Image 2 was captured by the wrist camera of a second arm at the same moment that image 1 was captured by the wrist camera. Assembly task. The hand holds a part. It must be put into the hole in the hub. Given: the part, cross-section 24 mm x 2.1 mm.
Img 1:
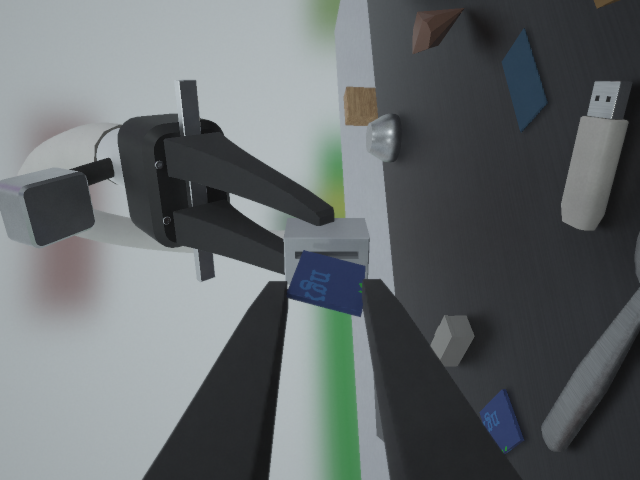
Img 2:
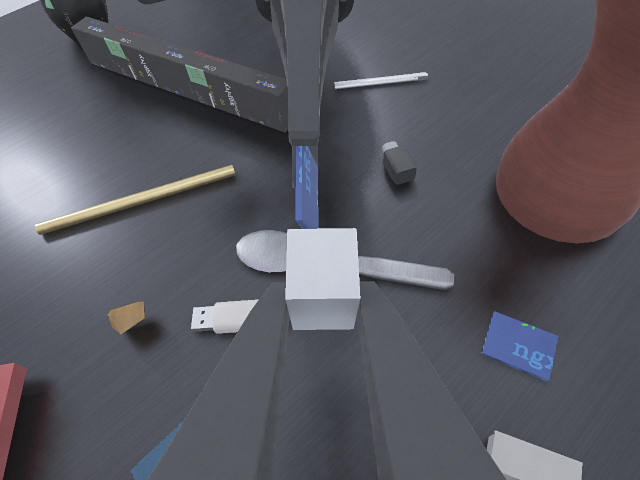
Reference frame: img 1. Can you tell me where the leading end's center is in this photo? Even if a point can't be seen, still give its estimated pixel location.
[333, 260]

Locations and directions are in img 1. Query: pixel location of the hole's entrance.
[327, 255]

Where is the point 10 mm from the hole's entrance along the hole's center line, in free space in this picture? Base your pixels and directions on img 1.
[327, 266]

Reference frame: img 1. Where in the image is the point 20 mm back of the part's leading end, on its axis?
[327, 286]

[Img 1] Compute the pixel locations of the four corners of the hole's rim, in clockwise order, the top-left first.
[295, 251], [359, 251], [358, 259], [295, 259]

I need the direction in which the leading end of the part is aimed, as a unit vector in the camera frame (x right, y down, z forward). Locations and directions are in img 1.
[0.12, -0.36, 0.92]

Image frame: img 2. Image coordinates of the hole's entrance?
[313, 251]

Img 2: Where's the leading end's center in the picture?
[307, 232]

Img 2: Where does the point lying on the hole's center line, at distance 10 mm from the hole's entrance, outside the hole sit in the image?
[313, 224]

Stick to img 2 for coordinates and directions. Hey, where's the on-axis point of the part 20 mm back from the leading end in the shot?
[307, 180]

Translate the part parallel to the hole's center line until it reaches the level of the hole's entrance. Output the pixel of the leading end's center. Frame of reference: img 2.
[307, 254]

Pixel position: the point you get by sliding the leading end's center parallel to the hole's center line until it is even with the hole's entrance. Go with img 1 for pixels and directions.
[333, 250]

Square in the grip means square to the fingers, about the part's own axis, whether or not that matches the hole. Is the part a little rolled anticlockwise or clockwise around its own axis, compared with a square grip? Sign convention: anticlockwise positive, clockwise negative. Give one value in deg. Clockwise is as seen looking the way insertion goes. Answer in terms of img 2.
-14

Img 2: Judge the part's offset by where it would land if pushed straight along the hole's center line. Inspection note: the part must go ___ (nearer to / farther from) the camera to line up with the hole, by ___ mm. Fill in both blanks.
Nearer to, 2 mm

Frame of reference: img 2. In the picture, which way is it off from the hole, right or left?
left

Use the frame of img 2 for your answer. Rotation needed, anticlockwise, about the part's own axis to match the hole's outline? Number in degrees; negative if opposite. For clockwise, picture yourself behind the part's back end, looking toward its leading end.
13

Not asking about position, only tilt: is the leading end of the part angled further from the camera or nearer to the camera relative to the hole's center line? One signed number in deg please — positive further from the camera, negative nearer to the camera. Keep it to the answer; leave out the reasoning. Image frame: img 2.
7

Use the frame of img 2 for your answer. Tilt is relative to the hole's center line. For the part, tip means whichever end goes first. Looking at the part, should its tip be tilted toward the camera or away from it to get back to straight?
toward

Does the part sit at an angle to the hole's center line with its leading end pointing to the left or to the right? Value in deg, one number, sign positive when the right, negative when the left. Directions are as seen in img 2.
0
